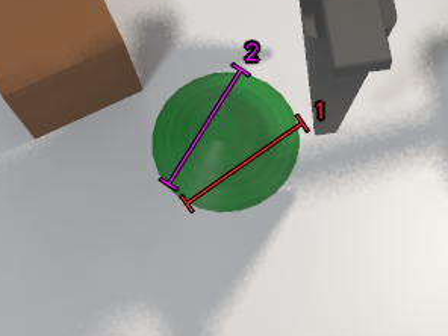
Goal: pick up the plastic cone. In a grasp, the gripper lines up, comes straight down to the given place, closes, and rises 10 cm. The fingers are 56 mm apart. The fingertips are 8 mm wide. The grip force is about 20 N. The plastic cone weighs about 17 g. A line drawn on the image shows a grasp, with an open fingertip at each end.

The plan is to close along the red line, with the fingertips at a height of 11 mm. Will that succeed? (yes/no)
no
